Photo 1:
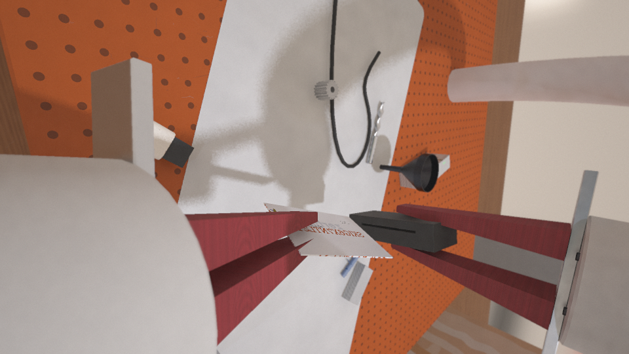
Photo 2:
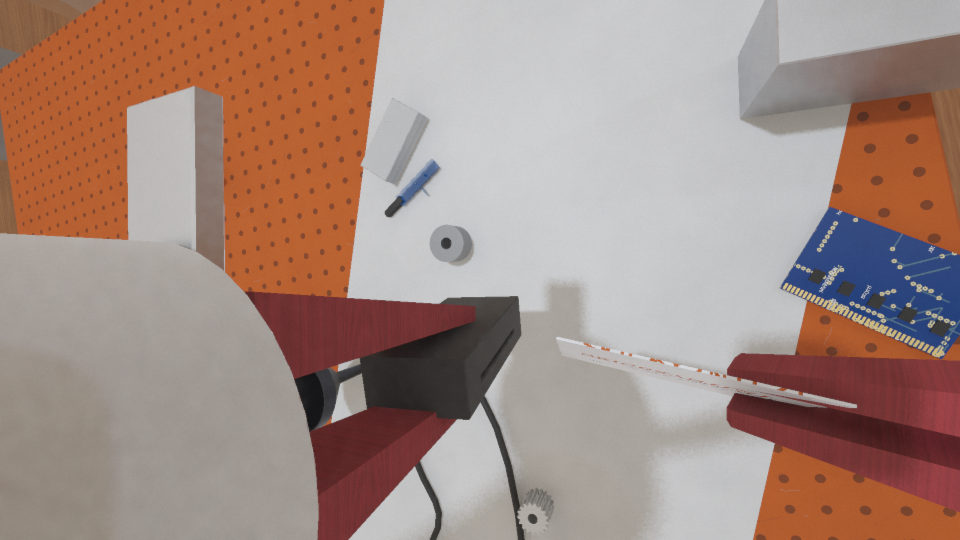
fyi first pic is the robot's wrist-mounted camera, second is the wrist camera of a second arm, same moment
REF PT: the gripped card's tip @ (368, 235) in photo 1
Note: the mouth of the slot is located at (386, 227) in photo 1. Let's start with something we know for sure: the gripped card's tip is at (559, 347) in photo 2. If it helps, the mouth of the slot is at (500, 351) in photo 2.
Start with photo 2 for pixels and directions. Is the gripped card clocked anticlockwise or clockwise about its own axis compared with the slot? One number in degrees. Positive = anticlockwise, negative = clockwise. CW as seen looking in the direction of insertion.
-28
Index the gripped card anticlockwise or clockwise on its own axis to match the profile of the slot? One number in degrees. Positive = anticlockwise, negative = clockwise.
+28
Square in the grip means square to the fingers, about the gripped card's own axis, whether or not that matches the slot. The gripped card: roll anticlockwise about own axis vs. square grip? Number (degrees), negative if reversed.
-28
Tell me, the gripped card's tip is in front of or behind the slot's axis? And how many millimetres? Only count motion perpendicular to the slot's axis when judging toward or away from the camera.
In front, 2.3 mm
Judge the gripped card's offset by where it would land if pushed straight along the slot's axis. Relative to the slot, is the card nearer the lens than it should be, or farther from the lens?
Nearer
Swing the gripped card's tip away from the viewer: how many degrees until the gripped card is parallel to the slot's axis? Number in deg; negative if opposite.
+4
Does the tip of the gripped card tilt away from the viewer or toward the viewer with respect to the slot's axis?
Toward
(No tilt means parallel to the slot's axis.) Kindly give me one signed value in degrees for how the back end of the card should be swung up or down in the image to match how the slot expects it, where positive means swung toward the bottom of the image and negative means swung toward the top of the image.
-12°
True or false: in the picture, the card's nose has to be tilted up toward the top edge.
False
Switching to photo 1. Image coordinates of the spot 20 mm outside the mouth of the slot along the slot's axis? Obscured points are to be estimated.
(371, 231)
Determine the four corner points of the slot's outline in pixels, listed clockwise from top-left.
(362, 223), (414, 231), (414, 233), (362, 225)
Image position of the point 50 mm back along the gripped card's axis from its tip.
(323, 230)
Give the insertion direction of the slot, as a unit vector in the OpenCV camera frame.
[0.77, -0.02, 0.64]
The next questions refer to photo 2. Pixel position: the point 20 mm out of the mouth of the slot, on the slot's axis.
(547, 352)
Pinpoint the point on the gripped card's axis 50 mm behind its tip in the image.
(695, 379)
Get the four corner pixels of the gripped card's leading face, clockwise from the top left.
(556, 337), (561, 353), (561, 355), (556, 339)
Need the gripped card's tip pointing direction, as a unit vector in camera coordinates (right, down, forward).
[-0.94, -0.18, 0.27]
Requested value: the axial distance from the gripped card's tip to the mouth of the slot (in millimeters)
25.0 mm
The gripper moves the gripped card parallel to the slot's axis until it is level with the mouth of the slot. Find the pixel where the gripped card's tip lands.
(498, 346)
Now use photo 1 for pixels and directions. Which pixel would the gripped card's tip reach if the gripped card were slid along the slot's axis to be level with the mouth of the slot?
(387, 231)
